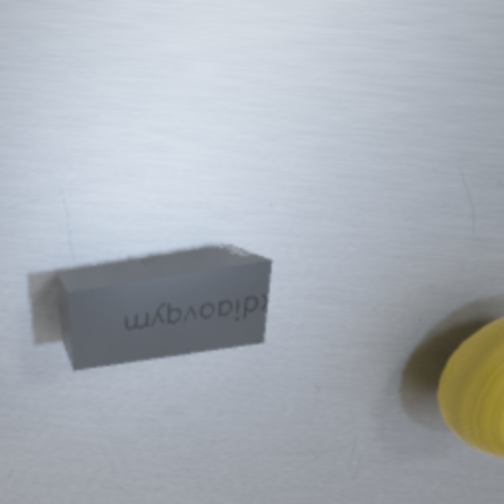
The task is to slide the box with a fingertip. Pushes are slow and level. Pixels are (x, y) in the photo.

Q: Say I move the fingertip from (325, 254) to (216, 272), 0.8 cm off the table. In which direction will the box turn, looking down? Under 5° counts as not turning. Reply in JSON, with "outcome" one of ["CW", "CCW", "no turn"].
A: {"outcome": "no turn"}
